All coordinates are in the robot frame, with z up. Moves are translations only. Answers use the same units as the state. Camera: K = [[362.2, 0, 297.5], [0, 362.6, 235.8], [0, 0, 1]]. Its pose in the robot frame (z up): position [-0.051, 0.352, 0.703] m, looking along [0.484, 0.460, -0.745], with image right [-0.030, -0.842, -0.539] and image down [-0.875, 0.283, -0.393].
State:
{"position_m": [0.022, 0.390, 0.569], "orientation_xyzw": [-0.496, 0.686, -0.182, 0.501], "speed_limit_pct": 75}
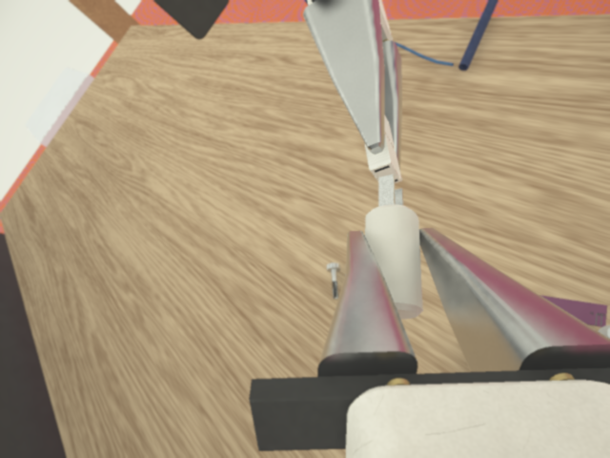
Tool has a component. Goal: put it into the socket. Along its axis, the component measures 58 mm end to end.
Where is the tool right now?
[0.022, 0.390, 0.569]

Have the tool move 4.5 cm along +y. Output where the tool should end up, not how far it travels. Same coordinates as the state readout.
[0.022, 0.435, 0.569]

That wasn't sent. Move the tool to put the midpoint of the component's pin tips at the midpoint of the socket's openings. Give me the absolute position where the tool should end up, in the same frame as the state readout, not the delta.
[0.027, 0.392, 0.568]

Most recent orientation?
[-0.496, 0.686, -0.182, 0.501]
